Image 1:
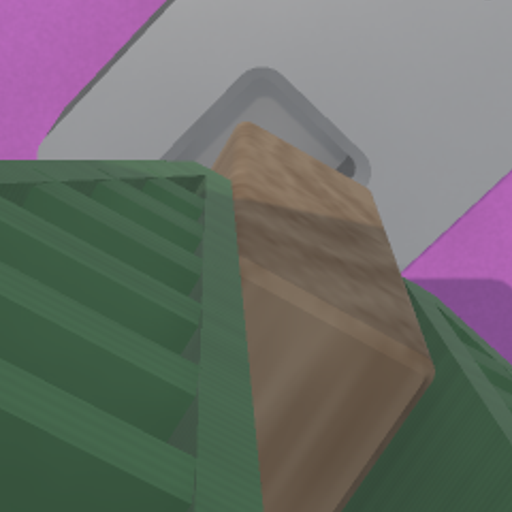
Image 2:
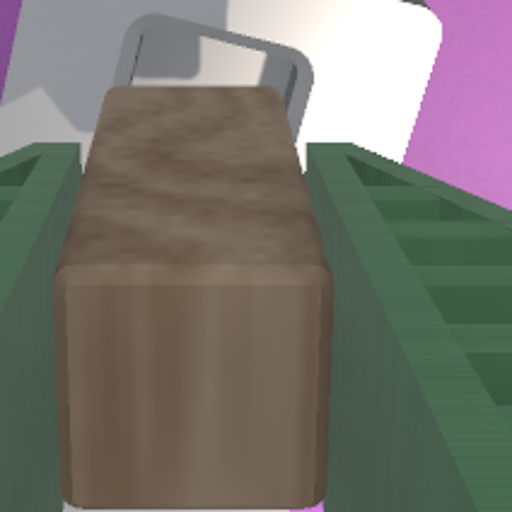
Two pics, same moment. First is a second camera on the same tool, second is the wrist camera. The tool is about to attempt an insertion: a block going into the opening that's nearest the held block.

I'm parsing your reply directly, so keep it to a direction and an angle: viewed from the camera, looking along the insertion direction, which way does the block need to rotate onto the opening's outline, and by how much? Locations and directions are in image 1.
clockwise 14°

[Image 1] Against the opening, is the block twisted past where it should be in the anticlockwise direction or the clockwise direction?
anticlockwise

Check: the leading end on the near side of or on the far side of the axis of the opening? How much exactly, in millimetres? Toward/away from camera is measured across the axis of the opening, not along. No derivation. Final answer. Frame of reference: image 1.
0.3 mm to the far side

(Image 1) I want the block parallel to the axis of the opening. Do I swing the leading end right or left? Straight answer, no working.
Left

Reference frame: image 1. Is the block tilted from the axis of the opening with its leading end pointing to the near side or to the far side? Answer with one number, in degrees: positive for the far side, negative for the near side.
2

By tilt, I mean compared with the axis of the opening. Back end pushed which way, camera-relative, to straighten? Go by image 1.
Away from the camera.
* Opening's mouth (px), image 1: (262, 174)
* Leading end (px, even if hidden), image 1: (270, 217)
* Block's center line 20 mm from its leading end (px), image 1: (271, 289)
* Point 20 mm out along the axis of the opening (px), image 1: (270, 231)
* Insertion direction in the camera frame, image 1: [-0.04, -0.29, 0.96]
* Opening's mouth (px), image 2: (202, 121)
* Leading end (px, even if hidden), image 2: (193, 167)
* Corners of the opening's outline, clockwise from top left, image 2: (142, 25), (302, 65), (259, 213), (106, 175)
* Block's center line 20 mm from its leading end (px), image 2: (193, 253)
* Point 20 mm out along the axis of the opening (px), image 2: (194, 186)
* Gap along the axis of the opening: 15.1 mm
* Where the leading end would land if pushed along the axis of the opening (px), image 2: (199, 120)
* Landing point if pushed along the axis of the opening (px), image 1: (264, 176)

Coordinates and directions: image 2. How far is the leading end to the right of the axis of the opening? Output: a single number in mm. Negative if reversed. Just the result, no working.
-0.3
